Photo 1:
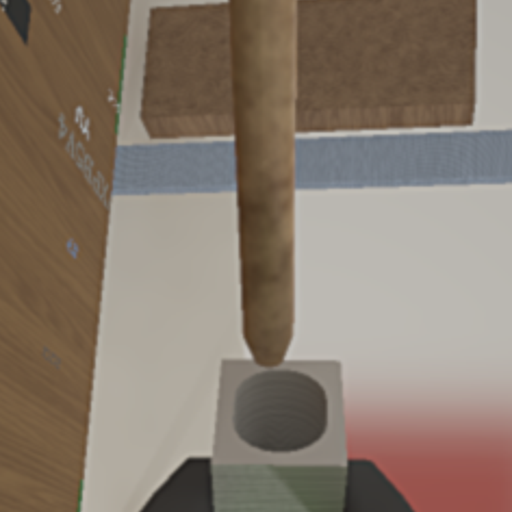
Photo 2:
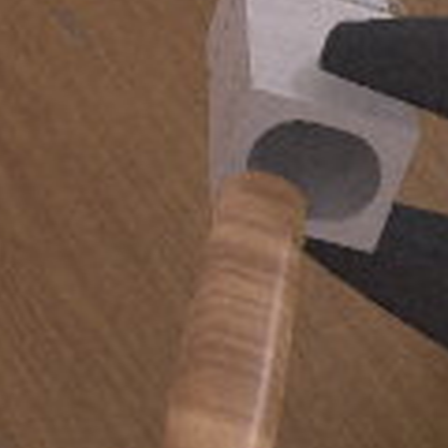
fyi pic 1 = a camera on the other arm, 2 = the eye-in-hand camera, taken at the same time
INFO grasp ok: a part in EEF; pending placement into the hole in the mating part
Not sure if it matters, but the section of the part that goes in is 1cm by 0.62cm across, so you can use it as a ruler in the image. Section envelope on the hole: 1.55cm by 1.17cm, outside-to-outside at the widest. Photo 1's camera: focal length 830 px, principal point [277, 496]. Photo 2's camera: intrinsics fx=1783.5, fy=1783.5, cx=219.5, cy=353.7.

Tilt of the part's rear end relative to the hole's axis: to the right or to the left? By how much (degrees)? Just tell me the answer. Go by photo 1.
1.1° left
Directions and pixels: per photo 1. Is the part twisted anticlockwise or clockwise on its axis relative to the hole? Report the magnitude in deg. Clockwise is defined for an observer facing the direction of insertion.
1.1° clockwise
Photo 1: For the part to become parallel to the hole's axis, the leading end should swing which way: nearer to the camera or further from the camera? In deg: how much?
6.6° further
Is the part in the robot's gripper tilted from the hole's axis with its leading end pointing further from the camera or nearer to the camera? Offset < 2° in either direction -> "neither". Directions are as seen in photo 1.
Nearer
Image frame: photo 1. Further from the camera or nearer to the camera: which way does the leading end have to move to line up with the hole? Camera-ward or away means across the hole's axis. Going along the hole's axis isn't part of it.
Nearer
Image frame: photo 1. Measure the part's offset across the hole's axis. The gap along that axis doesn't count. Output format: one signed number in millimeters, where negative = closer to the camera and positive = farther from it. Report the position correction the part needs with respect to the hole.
-5
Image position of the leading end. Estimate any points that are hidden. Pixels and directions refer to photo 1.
[269, 354]
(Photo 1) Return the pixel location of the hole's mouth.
[280, 408]
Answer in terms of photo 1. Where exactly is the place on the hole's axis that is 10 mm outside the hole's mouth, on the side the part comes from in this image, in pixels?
[281, 343]
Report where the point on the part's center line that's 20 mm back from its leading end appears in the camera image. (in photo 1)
[266, 194]
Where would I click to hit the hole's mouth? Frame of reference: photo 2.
[314, 172]
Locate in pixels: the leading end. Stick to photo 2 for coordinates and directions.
[265, 188]
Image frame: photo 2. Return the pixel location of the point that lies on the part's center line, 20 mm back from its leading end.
[249, 274]
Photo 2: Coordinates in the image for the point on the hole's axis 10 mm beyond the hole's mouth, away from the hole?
[319, 213]
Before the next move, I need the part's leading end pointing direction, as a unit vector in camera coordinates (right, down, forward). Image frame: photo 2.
[0.10, -0.52, 0.85]
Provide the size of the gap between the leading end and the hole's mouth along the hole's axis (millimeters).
4
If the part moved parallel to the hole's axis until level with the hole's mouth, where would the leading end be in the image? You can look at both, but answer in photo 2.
[264, 171]
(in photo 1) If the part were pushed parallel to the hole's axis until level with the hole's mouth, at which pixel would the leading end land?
[269, 381]
